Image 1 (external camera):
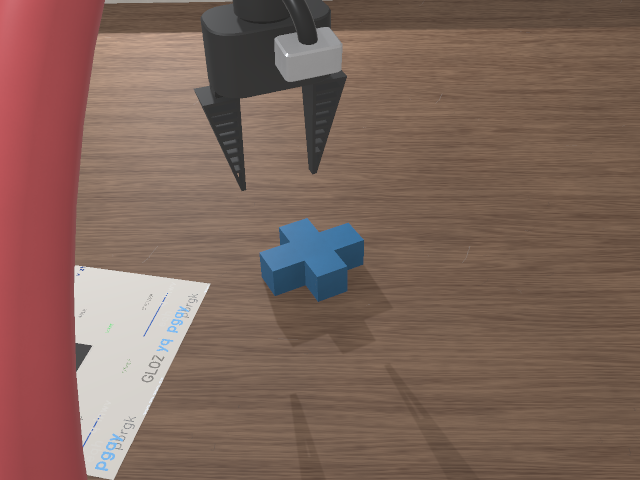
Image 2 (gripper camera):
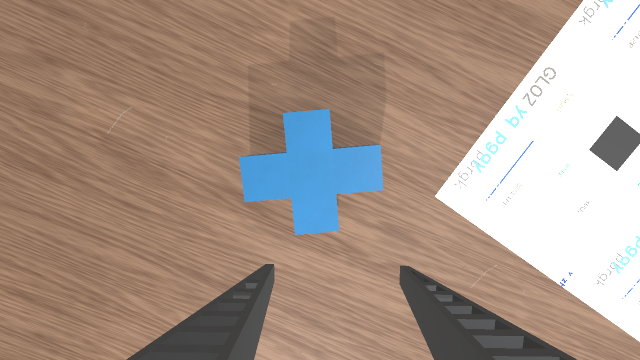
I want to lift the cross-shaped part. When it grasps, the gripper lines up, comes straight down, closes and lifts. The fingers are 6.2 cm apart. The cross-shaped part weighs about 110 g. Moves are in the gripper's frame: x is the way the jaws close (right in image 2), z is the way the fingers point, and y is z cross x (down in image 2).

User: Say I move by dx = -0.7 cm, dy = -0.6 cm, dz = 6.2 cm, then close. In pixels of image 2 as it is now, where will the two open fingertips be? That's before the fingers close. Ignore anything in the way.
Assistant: [277, 224] and [365, 225]

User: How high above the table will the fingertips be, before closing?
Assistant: 1.6 cm

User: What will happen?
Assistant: It's held firmly, and lifts cleanly.

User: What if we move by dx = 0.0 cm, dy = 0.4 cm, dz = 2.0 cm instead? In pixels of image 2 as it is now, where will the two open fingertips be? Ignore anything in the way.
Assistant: [279, 263] and [389, 265]

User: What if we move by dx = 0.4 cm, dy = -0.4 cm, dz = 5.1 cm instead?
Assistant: [292, 232] and [385, 234]

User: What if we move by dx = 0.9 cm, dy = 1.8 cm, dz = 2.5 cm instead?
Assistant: [296, 282] and [402, 283]

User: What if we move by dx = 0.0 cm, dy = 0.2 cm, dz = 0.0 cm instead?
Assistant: [273, 277] and [398, 278]

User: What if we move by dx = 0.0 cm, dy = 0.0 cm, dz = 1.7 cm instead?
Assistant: [279, 258] and [390, 259]

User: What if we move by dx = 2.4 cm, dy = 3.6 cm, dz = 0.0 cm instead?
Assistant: [321, 340] and [442, 342]

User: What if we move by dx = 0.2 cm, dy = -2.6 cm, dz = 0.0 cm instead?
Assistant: [277, 220] and [405, 222]
